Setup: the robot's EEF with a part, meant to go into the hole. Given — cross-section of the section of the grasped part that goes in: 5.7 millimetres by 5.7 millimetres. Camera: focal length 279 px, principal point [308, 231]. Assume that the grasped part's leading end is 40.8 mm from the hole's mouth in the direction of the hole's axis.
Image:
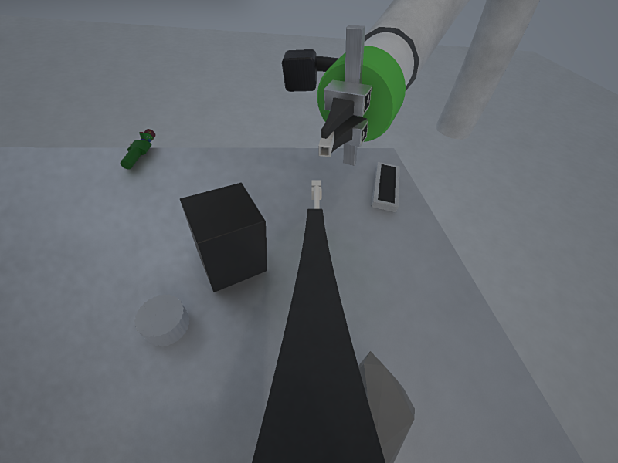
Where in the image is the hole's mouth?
[324, 151]
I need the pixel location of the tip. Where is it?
[316, 184]
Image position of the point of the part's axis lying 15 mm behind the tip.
[316, 197]
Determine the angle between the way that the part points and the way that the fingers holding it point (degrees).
0°
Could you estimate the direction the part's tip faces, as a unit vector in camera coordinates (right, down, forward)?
[0.01, -0.64, 0.77]
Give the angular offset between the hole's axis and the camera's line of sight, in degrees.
31°
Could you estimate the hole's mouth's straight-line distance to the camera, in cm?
20.9 cm
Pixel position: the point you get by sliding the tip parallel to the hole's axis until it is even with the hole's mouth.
[325, 150]
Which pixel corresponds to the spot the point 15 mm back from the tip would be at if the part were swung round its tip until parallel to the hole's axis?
[312, 199]
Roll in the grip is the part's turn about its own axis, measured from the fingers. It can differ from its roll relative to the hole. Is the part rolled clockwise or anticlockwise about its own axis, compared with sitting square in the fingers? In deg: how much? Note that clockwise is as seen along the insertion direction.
Unclear from this view: probably between 25° clockwise and 9° anticlockwise. A closer look or another angle would help.
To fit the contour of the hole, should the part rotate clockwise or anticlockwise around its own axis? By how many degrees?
Unclear from this view: somewhere between 29° clockwise and 4° anticlockwise. A closer look or another angle would help.
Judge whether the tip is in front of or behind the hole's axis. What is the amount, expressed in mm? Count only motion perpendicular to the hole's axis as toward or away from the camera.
in front, 1.1 mm
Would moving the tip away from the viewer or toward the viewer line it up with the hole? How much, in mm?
away, 1.1 mm
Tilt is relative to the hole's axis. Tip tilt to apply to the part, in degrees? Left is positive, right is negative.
-8°
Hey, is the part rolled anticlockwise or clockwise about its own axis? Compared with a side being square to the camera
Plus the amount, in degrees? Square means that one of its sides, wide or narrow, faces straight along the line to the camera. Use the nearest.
Hard to tell from this view: probably between 23° clockwise and 10° anticlockwise. I'd look again from closer, or from another side.
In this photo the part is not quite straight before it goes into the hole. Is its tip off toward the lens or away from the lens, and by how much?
Away from the lens, 8°
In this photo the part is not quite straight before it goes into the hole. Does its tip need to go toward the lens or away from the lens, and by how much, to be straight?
Toward the lens, 8°
